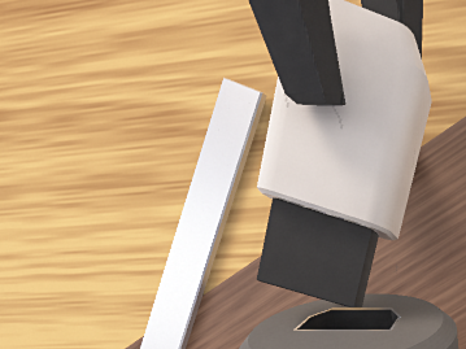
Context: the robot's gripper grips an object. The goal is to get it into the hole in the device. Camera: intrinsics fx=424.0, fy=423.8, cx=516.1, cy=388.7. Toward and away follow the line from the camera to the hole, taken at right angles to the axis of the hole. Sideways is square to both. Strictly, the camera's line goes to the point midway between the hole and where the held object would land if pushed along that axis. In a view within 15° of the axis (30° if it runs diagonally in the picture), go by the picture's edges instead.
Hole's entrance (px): x=352, y=318
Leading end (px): x=315, y=295
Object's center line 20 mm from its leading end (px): x=339, y=185
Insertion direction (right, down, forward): [0.00, 0.86, 0.51]
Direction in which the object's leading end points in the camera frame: [-0.29, 0.95, 0.15]
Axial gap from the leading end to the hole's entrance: 4.7 mm
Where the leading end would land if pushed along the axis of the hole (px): x=321, y=319
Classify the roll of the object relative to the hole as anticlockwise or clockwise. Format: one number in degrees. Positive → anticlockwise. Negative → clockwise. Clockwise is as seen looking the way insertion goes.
3.1
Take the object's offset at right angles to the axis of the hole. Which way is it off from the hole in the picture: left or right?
Left
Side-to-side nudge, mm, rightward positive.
5.5 mm
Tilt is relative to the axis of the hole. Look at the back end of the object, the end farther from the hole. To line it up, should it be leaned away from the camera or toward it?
Toward it
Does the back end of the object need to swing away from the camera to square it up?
No
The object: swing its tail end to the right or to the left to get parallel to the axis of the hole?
Left
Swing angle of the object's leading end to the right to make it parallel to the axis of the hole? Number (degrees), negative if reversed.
24.0
